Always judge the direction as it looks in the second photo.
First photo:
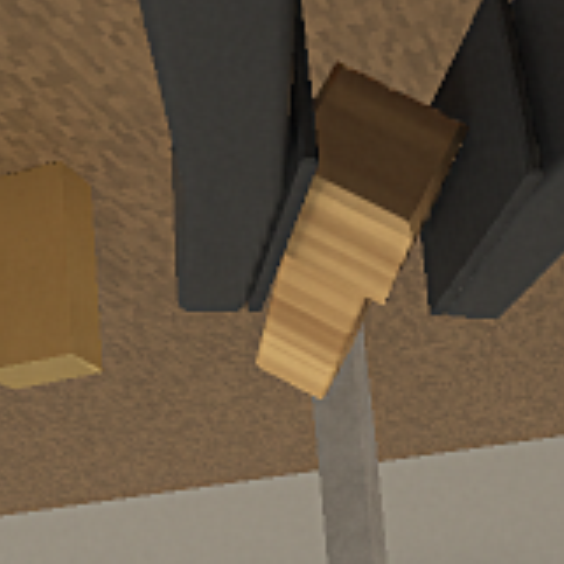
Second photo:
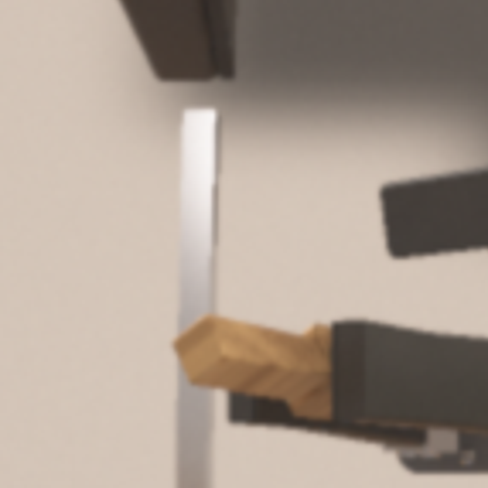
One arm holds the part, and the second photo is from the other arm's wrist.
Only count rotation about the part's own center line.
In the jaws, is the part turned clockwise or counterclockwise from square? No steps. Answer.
Counterclockwise
